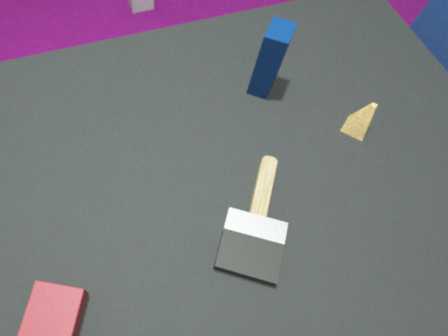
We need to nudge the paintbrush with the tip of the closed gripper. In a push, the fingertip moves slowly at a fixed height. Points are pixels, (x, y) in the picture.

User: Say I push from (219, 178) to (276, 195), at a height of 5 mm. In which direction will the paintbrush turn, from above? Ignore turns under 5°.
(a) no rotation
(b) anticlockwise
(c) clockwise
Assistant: c
